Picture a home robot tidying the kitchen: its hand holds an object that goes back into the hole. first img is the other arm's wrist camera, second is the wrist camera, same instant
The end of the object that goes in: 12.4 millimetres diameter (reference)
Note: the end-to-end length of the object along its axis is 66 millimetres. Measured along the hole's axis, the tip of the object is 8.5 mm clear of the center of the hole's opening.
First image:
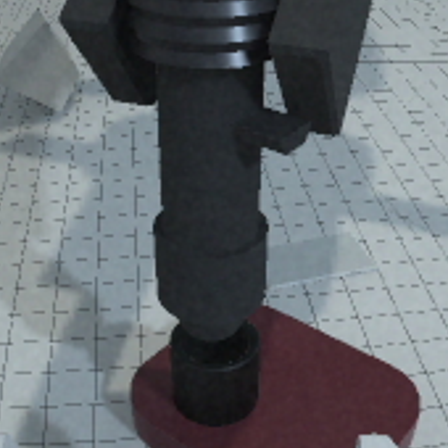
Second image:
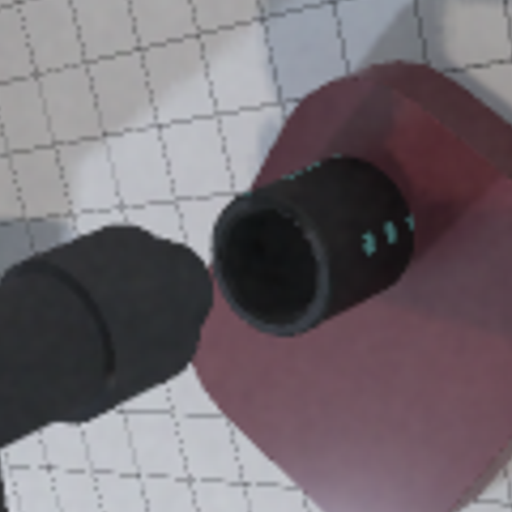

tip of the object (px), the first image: (211, 322)
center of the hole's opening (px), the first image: (214, 338)
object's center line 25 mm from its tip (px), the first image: (210, 198)
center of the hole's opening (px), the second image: (267, 266)
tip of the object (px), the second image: (180, 283)
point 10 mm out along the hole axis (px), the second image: (209, 294)
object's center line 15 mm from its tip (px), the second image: (86, 326)
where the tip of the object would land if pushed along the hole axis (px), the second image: (229, 260)
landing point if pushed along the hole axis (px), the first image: (212, 358)
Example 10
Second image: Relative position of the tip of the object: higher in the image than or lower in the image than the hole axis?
higher
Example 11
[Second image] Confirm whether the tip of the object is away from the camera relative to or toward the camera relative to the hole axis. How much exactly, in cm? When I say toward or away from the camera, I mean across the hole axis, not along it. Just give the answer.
0.47 cm away
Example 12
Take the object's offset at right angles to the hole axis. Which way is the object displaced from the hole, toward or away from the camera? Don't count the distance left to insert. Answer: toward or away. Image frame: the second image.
away
